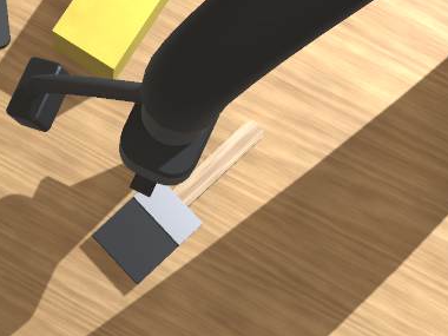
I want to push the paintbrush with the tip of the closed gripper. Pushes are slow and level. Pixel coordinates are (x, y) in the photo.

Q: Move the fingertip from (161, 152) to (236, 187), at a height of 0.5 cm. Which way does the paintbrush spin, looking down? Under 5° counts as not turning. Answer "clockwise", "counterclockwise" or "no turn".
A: clockwise
